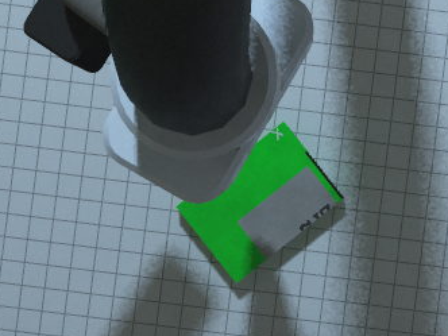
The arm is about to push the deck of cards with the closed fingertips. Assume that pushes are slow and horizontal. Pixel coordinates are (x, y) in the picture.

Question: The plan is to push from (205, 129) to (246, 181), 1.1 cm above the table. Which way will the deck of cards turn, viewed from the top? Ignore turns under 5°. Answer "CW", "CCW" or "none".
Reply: none
